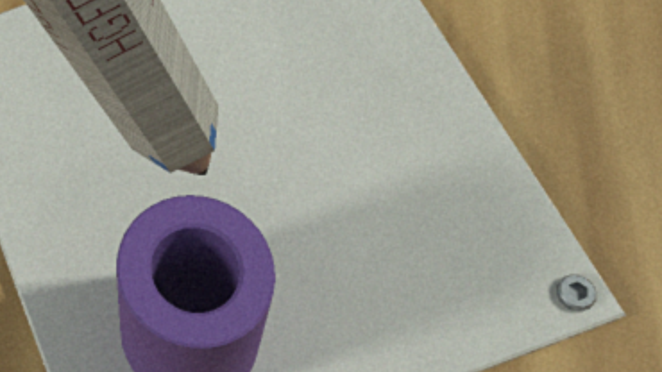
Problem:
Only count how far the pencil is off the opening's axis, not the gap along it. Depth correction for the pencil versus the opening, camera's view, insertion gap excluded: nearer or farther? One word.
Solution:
farther

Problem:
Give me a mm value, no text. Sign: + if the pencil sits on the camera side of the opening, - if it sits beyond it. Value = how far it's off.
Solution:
2

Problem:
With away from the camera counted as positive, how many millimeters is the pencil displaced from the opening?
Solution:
-2 mm

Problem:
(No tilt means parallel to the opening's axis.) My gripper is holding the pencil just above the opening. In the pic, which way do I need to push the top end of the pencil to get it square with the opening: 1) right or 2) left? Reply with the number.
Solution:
1

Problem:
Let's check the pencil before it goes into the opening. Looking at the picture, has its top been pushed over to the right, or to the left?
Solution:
Left

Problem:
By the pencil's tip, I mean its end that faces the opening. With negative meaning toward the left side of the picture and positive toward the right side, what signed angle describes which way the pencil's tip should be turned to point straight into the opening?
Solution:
-15°
